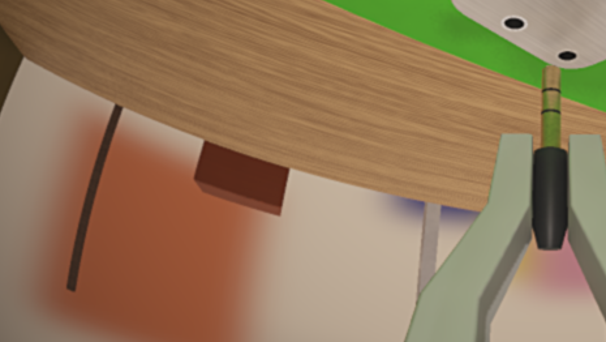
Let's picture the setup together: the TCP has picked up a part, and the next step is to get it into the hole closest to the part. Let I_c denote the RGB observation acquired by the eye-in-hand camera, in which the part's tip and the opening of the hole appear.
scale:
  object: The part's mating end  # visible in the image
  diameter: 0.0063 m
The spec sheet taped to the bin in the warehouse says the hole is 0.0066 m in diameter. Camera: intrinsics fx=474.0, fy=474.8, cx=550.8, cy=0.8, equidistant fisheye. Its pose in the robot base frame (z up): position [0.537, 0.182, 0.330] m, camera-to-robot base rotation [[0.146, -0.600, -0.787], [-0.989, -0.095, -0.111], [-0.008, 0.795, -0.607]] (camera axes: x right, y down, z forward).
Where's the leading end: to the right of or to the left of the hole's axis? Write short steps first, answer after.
Leading end at (551, 68), hole at (567, 55)
Gap along the axis ≈ 7.1 mm
Pushed straight in, it lands at (551, 50)
Its miss has a component of 15.8 px to the left
Scale that way ≈ 2.87 px/mm
Offset = 15.8 / 2.87 = 5.5 mm
So: Left

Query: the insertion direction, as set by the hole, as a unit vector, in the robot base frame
[0.00, 0.00, -1.00]

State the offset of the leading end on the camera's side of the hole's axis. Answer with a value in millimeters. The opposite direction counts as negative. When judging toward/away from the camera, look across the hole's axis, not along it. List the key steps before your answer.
Leading end at (551, 68), hole at (567, 55)
Gap along the axis ≈ 7.1 mm
Pushed straight in, it lands at (551, 50)
Its miss has a component of 5.5 px nearer to the camera
Scale that way ≈ 1.48 px/mm
Offset = 5.5 / 1.48 = 3.7 mm
So: 3.7

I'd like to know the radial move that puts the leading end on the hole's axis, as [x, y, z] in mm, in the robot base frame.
[-2.8, -6.0, 0.0]

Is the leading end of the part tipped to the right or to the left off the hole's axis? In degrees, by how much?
0°

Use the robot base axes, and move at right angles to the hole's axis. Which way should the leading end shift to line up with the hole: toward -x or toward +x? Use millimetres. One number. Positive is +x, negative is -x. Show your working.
Move to the right ≈ 5.5 mm, along [0.16, -0.99, 0.00]
Move further from the camera ≈ 3.7 mm, along [-0.99, -0.16, 0.00]
x: 5.5 × 0.16 + 3.7 × -0.99 = -2.8 mm
So: -2.8

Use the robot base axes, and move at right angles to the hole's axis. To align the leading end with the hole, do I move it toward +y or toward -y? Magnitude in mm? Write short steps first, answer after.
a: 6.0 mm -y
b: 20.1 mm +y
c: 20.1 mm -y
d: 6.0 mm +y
Move to the right ≈ 5.5 mm, along [0.16, -0.99, 0.00]
Move further from the camera ≈ 3.7 mm, along [-0.99, -0.16, 0.00]
y: 5.5 × -0.99 + 3.7 × -0.16 = -6.0 mm
So: a

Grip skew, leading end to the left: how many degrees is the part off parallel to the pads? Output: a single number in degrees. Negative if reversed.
0
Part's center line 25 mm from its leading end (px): (550, 137)
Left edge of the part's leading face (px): (544, 68)
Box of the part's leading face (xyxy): [544, 64, 557, 71]
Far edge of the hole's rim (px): (567, 60)
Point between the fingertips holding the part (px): (550, 157)
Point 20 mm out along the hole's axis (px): (567, 107)
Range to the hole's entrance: 16.7 cm
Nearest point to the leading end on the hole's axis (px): (567, 73)
